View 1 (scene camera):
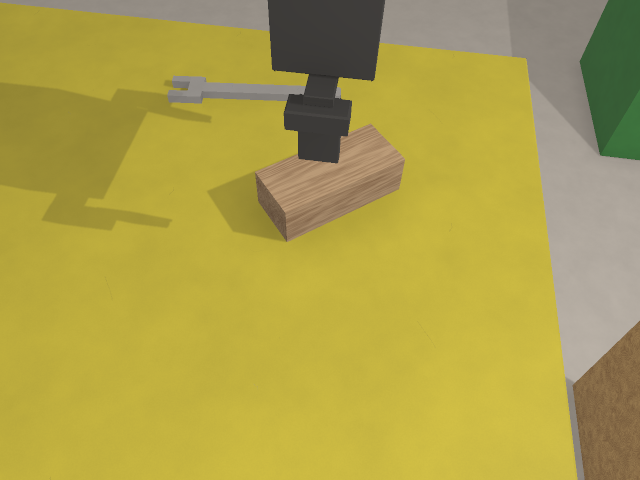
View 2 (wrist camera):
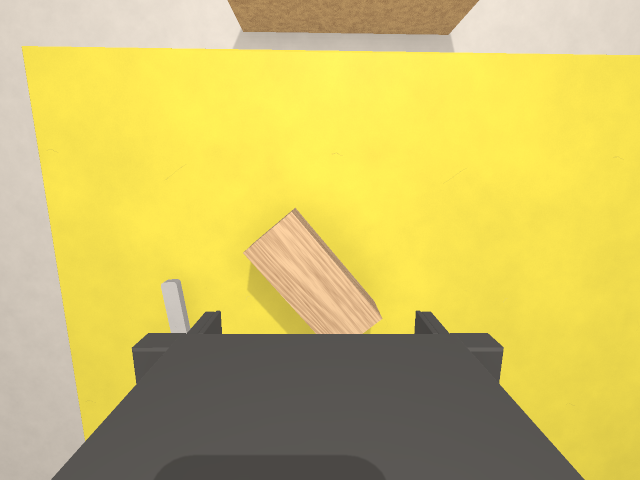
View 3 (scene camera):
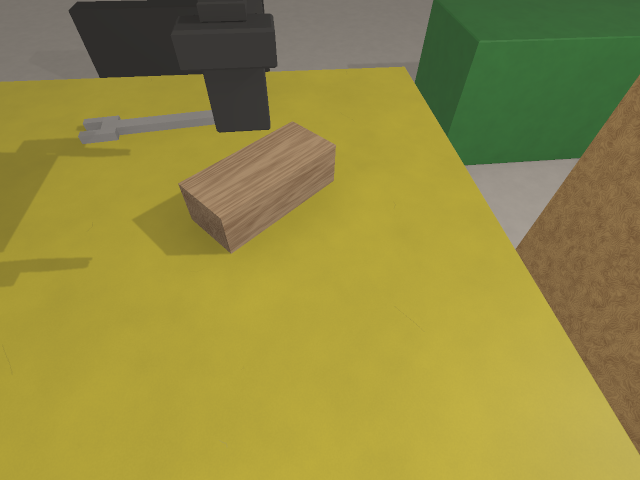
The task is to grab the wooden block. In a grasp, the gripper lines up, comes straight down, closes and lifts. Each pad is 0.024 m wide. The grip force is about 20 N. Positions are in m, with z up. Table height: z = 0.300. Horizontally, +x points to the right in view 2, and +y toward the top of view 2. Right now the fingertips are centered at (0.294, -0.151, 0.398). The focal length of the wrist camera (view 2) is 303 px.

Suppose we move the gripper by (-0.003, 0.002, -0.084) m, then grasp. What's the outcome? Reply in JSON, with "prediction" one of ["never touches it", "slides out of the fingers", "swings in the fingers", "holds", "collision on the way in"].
{"prediction": "holds"}

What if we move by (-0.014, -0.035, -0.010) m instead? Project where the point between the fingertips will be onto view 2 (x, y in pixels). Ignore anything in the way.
(294, 378)
